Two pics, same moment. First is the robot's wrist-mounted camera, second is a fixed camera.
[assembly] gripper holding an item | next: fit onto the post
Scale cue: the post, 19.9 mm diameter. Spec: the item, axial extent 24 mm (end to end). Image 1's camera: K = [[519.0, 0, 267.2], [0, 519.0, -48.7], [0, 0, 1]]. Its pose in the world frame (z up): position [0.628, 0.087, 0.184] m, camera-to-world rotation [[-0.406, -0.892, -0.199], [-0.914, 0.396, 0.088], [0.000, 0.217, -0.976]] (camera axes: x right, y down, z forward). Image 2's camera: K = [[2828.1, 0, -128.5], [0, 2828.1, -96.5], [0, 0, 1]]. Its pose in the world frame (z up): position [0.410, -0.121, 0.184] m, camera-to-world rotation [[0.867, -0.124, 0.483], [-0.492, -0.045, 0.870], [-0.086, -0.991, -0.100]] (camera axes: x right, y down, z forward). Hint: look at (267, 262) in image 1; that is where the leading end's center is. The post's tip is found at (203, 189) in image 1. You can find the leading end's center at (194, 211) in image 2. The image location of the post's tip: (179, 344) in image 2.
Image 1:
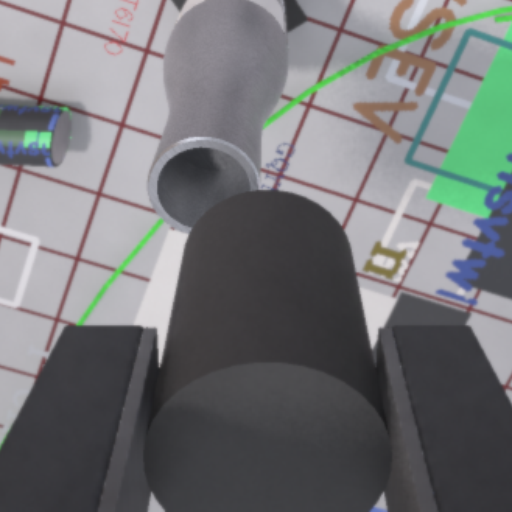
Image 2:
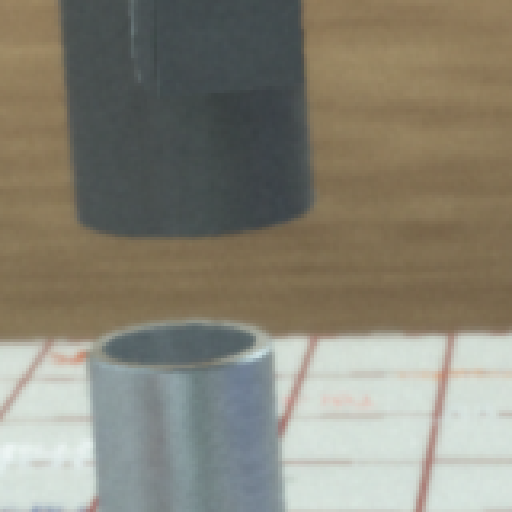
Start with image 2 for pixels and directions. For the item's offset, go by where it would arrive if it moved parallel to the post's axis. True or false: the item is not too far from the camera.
True
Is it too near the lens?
Yes
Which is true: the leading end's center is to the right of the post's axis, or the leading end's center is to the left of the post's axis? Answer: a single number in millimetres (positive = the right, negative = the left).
2.7
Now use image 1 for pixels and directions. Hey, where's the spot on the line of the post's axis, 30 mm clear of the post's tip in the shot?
(172, 358)
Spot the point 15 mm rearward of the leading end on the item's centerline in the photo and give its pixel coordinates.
(267, 366)
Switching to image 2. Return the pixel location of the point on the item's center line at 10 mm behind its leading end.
(187, 114)
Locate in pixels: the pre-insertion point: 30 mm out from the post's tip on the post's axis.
(157, 65)
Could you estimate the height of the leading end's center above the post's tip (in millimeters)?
16.5 mm
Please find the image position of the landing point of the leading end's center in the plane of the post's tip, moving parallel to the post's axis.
(206, 370)
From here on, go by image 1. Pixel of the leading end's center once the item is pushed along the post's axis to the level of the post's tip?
(267, 186)
